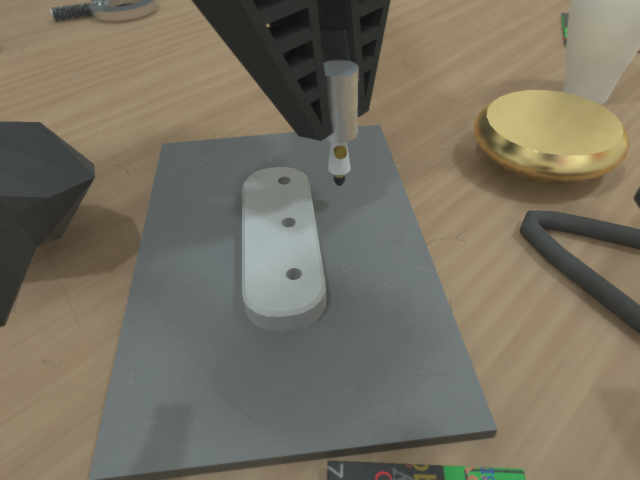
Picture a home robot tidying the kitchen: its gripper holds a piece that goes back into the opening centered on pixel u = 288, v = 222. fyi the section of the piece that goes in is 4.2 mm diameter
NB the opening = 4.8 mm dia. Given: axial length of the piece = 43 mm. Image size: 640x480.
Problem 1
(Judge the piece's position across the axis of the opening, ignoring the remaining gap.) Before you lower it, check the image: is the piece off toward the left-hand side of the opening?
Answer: No

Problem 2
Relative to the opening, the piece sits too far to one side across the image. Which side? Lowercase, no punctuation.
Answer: right

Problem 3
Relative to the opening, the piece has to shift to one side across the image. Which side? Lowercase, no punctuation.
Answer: left

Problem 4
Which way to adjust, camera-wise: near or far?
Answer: Near.
